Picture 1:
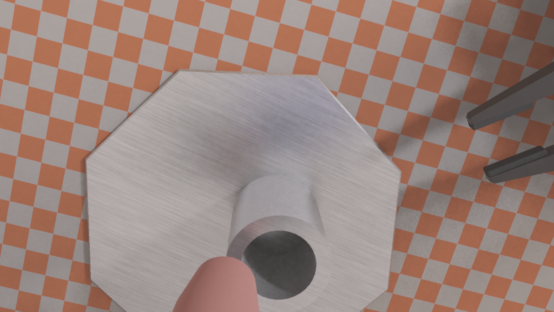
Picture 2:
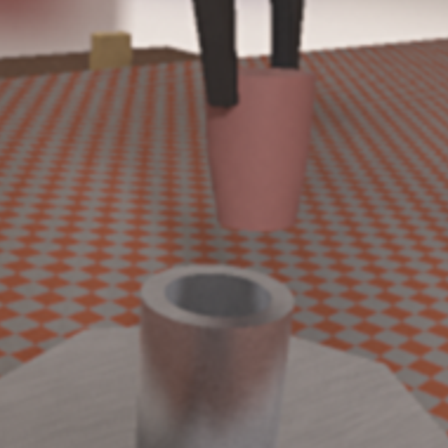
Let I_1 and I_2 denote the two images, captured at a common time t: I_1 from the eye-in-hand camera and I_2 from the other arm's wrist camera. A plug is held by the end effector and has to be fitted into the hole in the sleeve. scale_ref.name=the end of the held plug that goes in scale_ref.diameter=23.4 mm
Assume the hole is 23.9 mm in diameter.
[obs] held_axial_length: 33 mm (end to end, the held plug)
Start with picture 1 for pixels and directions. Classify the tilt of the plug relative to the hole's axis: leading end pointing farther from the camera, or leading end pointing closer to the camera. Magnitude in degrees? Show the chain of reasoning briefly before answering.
Leading end at (224, 283)
10 mm back along its center line: (220, 303)
If it were straight, that would be at (222, 300)
The difference has a component of 3.4 px farther from the camera
At about 3.27 px/mm, that's 3.4 / 3.27 = 1.0 mm
Its tail end leans asin(1.0 / 10) = 6° that way, so its leading end points closer to the camera
So: closer, 6 deg
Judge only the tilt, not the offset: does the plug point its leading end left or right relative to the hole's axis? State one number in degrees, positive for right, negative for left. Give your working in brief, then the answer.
Leading end at (224, 283)
10 mm back along its center line: (220, 303)
If it were straight, that would be at (222, 300)
The difference has a component of 2.2 px left
At about 3.64 px/mm, that's 2.2 / 3.64 = 0.6 mm
Its tail end leans asin(0.6 / 10) = 3° that way, so its leading end points right
So: 3
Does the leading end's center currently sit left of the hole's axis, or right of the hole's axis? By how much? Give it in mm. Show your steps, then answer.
Leading end at (224, 283), hole at (278, 265)
Gap along the axis ≈ 12.7 mm
Pushed straight in, it lands at (227, 264)
Its miss has a component of 51.5 px left
Scale that way ≈ 3.18 px/mm
Offset = 51.5 / 3.18 = 16.2 mm
So: left, 16.2 mm
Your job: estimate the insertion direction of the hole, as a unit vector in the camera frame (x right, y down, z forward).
[-0.03, -0.25, 0.97]
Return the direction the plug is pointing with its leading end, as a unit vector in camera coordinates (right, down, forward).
[0.04, -0.35, 0.94]
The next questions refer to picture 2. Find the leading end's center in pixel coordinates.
(256, 221)
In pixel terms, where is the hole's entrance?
(218, 294)
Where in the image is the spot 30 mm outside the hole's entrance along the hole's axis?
(228, 162)
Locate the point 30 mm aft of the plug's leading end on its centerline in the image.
(259, 88)
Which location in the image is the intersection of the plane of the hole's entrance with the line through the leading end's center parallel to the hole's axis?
(252, 271)
